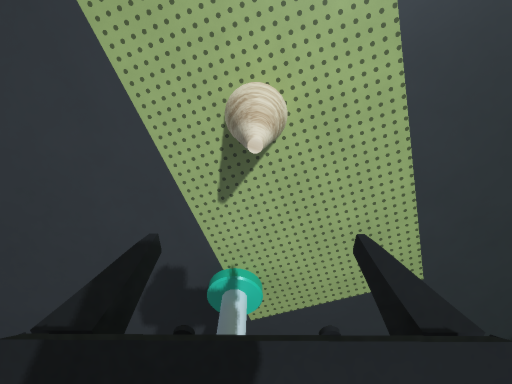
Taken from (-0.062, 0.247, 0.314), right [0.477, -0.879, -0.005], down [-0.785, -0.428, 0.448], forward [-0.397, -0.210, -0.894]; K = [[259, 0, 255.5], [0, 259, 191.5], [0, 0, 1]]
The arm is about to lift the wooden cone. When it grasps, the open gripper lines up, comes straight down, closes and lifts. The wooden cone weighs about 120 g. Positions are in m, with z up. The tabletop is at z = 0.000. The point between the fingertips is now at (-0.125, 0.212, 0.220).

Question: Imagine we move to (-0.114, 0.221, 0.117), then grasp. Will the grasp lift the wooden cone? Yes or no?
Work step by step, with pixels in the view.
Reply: Open fingertips: (198, 145) and (310, 145)
Their height above the table: 0.117 m
Way in: clear.
The fingers overlap it by 0.005 m from their tips.
Width at the pads: 0.014 m
Once gripped, the pads press on it about 15° from head-on.
Weight: about 120 g
Center of mass: (255, 122), 0.001 m horizontally from the middle of where it's gripped
The pads can hold that.
Answer: Yes
